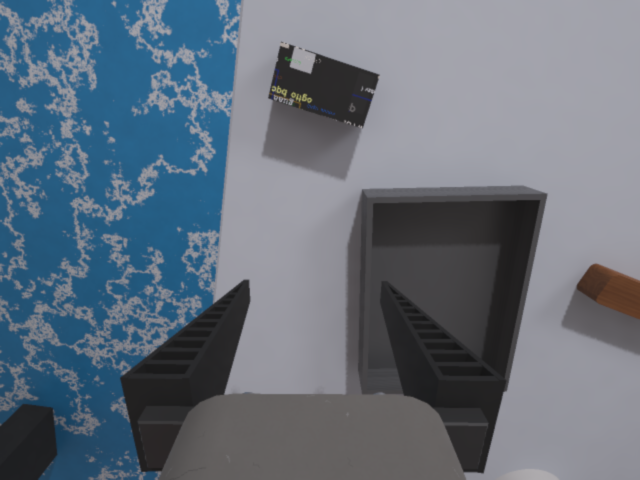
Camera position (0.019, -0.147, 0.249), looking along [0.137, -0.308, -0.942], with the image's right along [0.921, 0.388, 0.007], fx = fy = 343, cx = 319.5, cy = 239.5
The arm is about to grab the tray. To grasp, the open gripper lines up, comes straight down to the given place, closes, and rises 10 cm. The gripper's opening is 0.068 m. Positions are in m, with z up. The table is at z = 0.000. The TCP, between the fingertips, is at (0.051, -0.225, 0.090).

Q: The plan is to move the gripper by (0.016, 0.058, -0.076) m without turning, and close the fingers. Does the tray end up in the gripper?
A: No

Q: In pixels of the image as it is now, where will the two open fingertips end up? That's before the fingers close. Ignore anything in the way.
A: (320, 175) and (420, 177)

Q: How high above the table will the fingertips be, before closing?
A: 0.014 m
